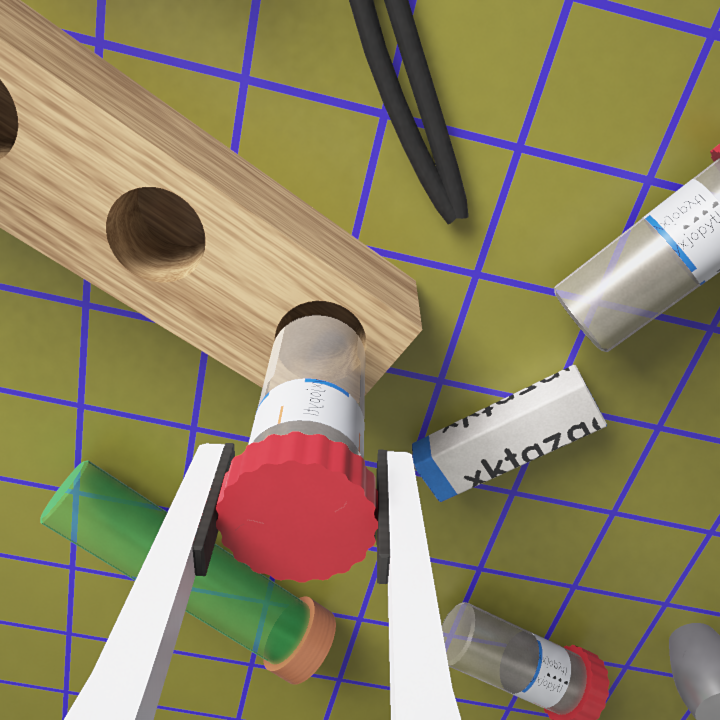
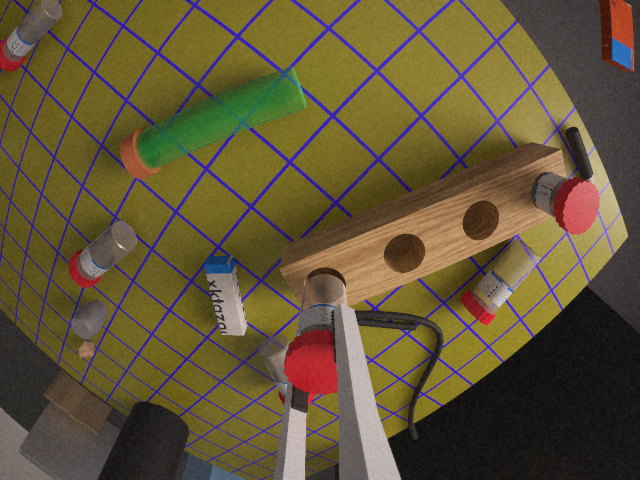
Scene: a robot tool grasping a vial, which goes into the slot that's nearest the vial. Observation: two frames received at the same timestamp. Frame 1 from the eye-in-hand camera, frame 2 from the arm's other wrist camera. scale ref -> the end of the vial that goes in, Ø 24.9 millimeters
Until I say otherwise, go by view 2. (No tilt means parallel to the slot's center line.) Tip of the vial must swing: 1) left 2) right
1
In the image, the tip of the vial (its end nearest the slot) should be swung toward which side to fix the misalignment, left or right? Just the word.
left
